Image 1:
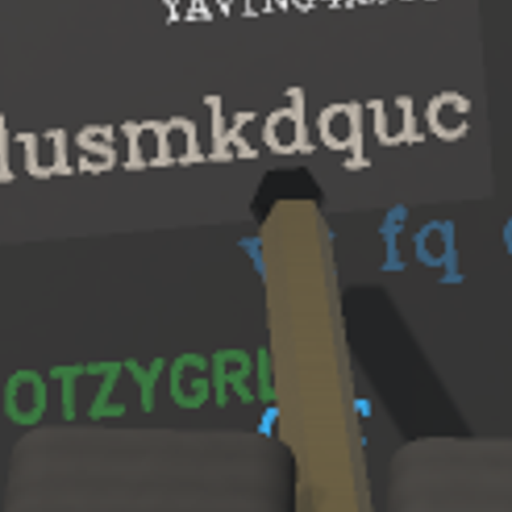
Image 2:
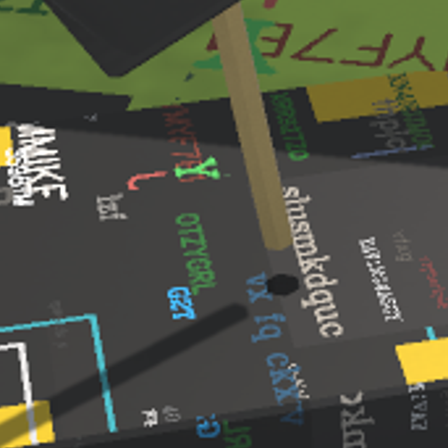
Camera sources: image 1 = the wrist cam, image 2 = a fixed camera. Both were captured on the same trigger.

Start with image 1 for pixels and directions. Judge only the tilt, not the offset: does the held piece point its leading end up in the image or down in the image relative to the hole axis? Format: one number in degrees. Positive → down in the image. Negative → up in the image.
-7

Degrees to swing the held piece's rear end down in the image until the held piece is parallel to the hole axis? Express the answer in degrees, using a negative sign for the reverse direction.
-7

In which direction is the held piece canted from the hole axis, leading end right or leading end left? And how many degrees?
left, 1°

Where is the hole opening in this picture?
(288, 204)

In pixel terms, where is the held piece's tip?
(294, 227)

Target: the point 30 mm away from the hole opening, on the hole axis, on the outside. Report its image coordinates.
(313, 366)

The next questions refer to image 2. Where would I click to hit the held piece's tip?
(279, 242)

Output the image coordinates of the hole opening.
(282, 284)

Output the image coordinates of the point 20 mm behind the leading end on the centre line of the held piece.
(237, 61)

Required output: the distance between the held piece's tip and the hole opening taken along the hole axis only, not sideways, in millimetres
5.1 mm

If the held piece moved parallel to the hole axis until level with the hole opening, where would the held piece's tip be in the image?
(282, 285)

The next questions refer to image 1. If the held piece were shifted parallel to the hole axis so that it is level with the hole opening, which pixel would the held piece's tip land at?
(290, 204)

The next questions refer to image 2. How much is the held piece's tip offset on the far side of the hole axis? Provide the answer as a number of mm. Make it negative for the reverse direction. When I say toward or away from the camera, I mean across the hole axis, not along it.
-0.1
